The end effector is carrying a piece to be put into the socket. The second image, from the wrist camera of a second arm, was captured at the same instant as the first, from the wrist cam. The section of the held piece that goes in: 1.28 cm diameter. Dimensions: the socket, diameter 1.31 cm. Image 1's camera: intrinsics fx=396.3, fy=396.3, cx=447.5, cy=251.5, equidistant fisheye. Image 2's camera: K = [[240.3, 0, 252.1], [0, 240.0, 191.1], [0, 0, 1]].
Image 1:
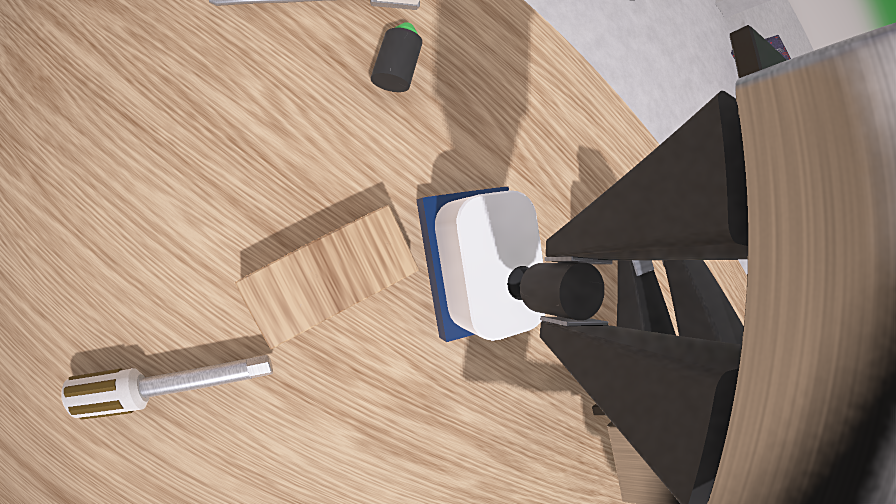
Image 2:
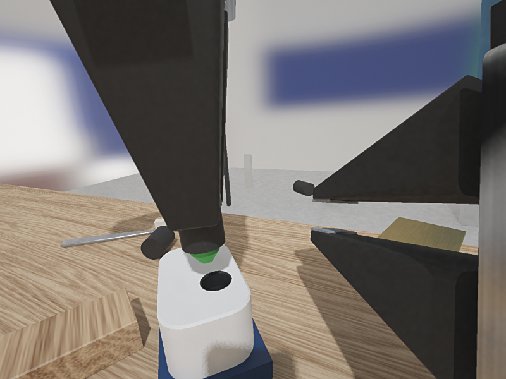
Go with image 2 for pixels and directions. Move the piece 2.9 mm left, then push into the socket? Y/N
No. That move goes the wrong way. Swing the piece's tail end 2 degrees right and 3 degrees towards the camera, pivoting on its tip. Shift the piece 2.9 mm right. Then slide it straight in.
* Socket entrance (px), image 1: x=522, y=283
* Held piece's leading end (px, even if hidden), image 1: x=530, y=286
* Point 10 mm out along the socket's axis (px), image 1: x=535, y=285
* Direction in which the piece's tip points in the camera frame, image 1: [-0.32, 0.03, 0.95]
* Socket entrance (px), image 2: x=215, y=280
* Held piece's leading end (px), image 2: x=206, y=260
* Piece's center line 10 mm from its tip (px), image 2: x=203, y=239
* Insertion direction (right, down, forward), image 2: [0.05, 0.96, 0.28]
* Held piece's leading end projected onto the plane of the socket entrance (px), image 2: x=209, y=281
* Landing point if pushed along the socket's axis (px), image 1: x=516, y=283
